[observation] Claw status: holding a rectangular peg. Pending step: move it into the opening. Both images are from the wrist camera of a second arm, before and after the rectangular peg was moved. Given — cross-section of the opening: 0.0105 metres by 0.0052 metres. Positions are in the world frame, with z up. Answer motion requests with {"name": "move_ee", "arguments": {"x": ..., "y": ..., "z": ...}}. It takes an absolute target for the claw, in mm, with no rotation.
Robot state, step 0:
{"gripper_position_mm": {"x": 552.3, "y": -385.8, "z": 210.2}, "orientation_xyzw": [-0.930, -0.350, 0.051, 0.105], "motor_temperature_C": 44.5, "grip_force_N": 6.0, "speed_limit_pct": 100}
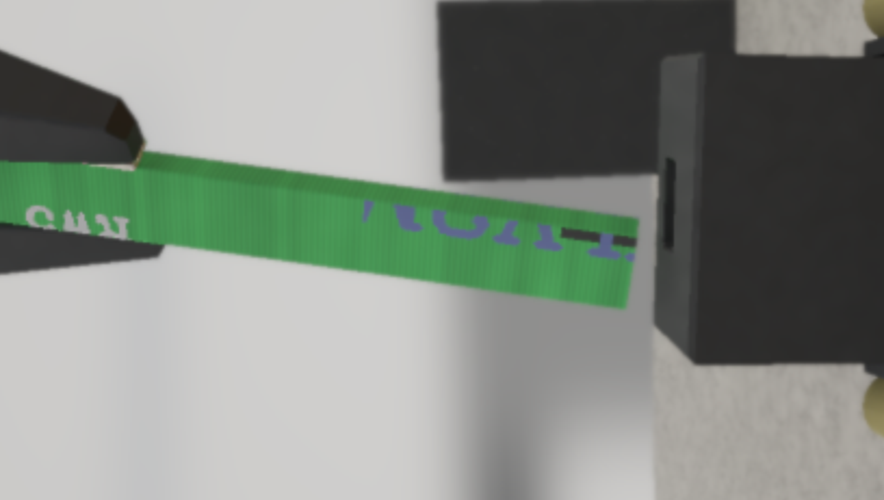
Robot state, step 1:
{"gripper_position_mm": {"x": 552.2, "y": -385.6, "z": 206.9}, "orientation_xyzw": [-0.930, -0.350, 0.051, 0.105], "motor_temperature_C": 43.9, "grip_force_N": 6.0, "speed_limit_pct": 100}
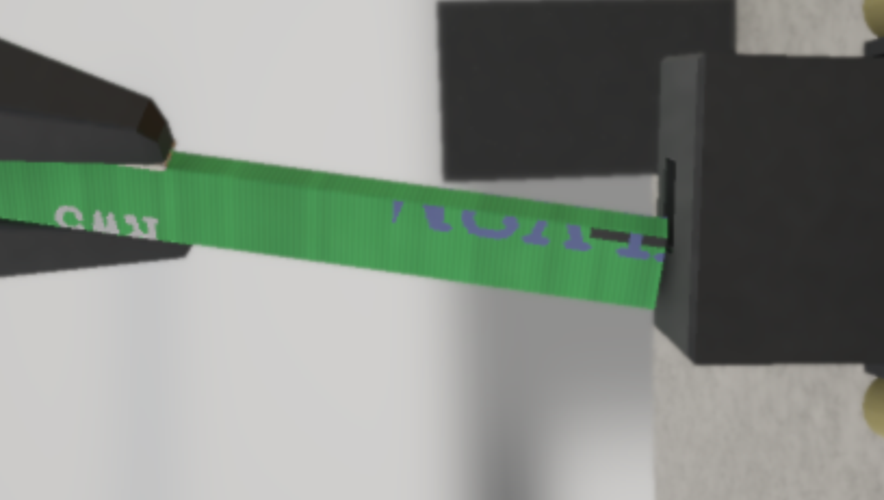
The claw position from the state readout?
{"x": 552.2, "y": -385.6, "z": 206.9}
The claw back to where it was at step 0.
{"name": "move_ee", "arguments": {"x": 552.3, "y": -385.8, "z": 210.2}}
